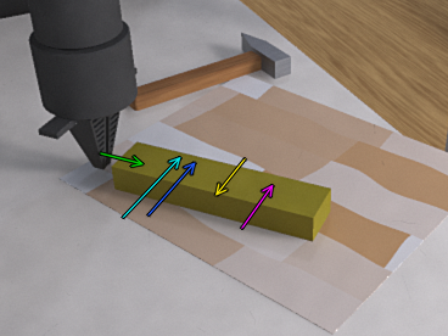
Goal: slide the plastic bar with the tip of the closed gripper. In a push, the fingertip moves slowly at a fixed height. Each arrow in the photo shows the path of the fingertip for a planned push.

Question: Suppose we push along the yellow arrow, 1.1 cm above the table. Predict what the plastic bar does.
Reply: It slides along with almost no turn.
